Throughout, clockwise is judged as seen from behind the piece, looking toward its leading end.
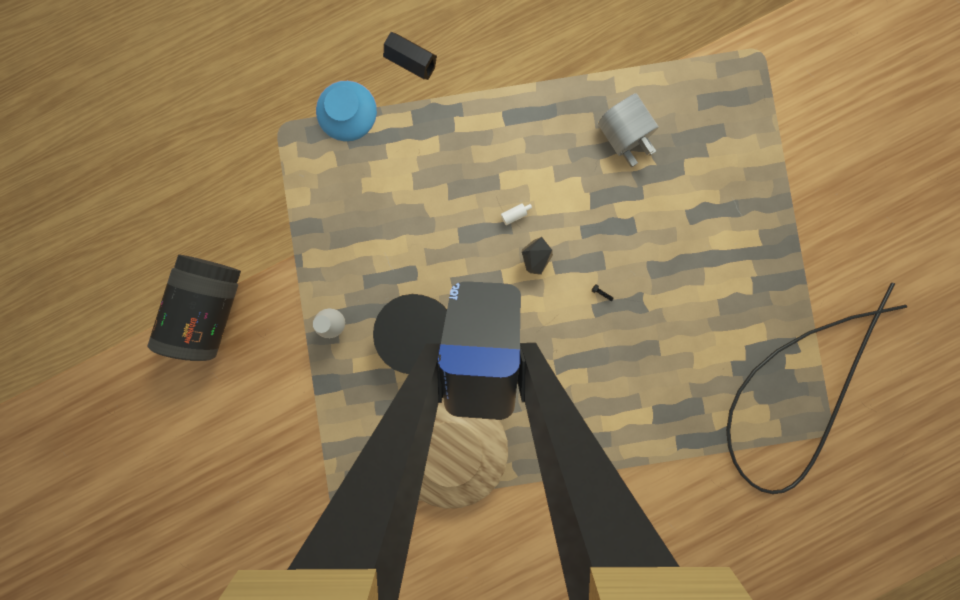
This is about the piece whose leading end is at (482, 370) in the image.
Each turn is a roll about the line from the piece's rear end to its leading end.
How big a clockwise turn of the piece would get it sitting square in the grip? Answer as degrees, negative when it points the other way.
-5.1
